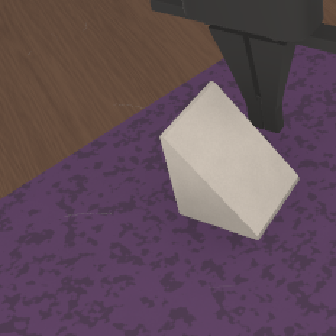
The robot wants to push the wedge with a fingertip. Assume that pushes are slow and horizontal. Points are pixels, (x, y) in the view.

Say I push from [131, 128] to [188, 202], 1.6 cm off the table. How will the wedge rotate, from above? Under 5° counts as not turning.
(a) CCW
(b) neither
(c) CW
a
